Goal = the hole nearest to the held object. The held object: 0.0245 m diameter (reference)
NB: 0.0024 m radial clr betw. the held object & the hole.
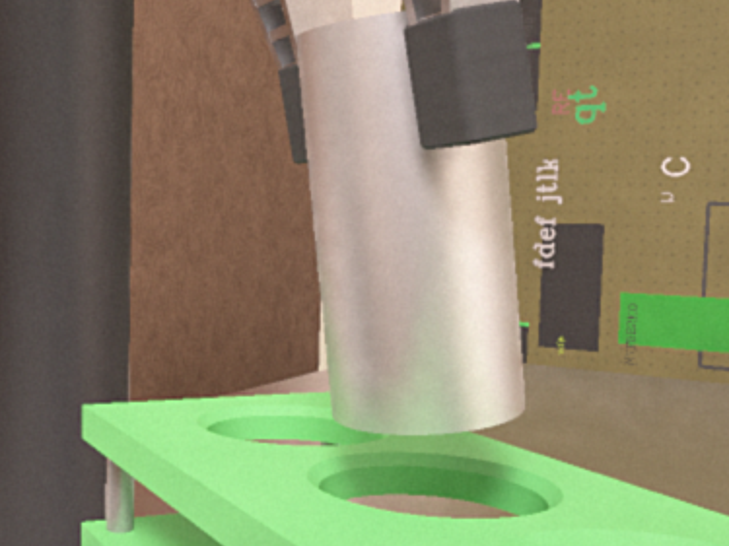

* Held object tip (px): (426, 408)
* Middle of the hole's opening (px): (430, 481)
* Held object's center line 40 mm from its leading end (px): (400, 101)
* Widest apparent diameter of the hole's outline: 230 px
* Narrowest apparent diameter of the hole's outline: 57 px
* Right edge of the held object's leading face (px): (524, 404)
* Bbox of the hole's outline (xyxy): [319, 454, 549, 514]
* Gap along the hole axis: 0.97 cm
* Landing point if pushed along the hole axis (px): (423, 481)
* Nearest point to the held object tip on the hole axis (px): (433, 408)
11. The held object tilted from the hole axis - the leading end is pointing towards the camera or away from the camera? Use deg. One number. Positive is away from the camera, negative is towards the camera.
4.1
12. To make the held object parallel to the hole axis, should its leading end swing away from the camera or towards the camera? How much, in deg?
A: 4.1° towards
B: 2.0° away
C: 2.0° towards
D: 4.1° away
A
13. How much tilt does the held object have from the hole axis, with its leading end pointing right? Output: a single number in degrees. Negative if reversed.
6.4
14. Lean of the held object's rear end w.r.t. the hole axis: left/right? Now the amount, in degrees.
Left, 6.4°
